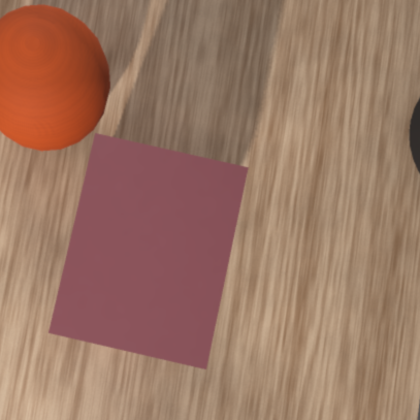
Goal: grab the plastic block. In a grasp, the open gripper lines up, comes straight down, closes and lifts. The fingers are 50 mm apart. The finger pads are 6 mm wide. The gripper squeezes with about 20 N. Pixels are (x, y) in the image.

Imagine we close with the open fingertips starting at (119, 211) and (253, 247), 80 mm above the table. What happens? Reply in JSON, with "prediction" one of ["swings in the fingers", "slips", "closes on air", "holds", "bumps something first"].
{"prediction": "closes on air"}
